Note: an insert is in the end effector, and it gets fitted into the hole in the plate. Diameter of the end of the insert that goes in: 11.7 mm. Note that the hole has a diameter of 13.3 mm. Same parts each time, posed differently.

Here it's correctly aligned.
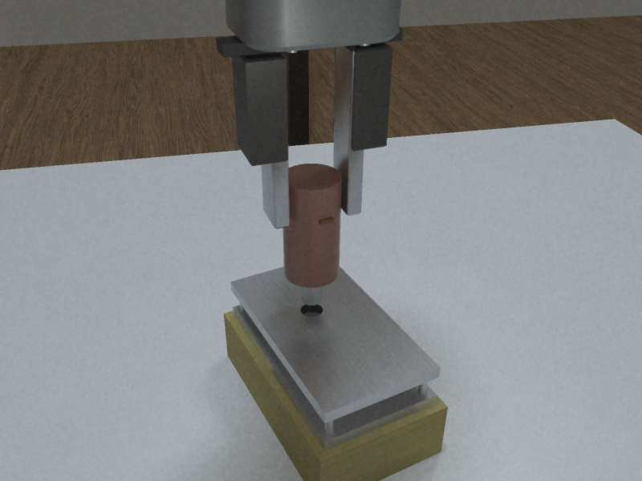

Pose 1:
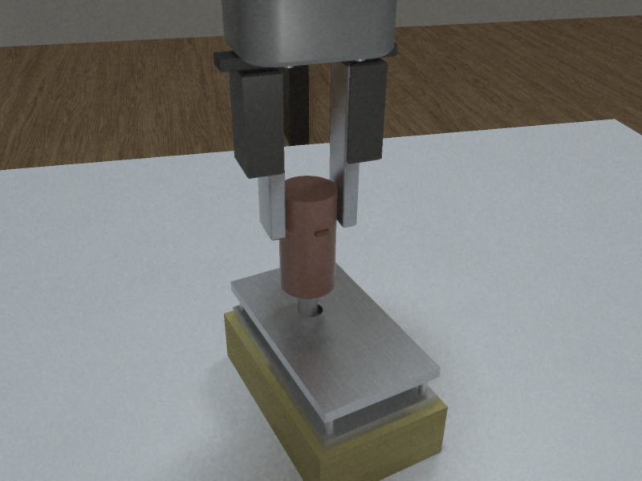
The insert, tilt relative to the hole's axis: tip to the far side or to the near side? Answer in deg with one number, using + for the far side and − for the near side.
-0.7

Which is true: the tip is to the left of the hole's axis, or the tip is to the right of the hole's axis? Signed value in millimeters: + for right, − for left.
-2.4
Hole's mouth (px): (311, 309)
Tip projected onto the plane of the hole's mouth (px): (307, 310)
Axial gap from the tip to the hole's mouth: 0.2 mm

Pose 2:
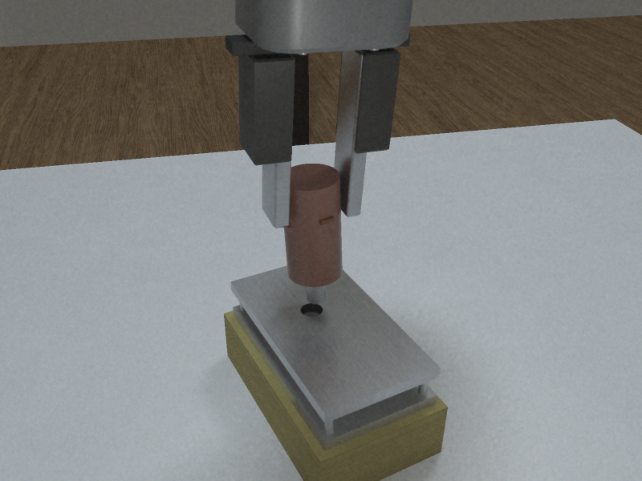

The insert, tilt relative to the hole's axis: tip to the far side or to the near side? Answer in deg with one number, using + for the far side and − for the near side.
0.7

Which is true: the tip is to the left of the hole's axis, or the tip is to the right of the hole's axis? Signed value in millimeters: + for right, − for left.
2.9
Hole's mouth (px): (311, 309)
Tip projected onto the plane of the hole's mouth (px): (316, 307)
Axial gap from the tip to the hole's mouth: 6.9 mm
